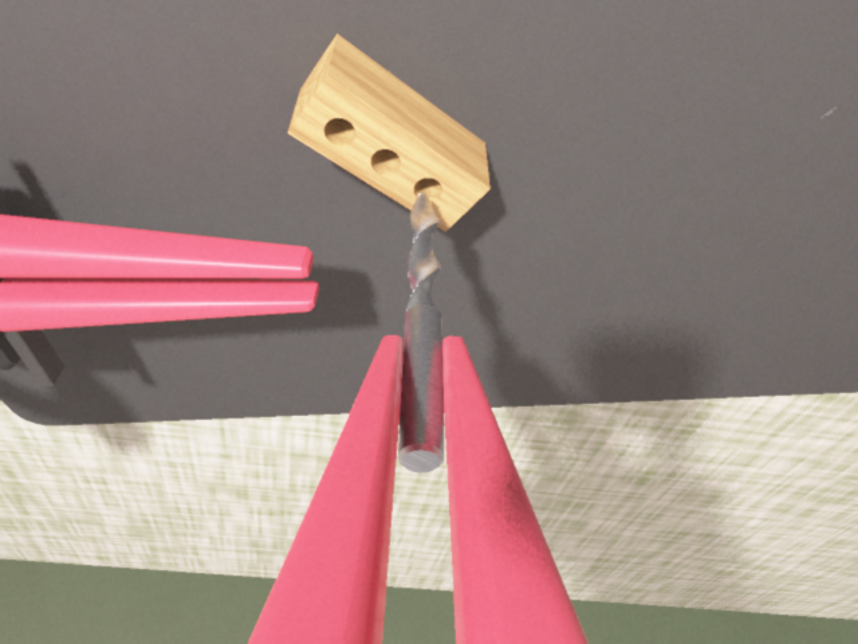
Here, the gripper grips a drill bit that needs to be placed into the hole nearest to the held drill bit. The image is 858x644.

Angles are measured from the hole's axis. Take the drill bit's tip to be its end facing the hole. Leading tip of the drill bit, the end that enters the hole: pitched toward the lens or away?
Away
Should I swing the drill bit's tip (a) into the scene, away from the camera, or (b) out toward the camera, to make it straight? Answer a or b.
b
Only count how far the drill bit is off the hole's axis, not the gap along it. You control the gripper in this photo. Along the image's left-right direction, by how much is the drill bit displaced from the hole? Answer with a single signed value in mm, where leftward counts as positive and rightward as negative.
+0.8 mm
